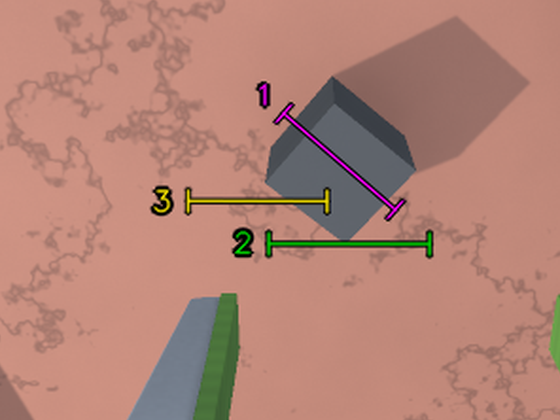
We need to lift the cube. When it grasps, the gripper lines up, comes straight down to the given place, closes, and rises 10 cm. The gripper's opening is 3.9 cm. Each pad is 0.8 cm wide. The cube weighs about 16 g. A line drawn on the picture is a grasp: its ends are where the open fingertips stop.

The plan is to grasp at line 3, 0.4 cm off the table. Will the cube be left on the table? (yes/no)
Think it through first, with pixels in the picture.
Open fingertips: (188, 201) and (327, 201)
Way in: a finger hits the cube at (335, 236).
Answer: yes
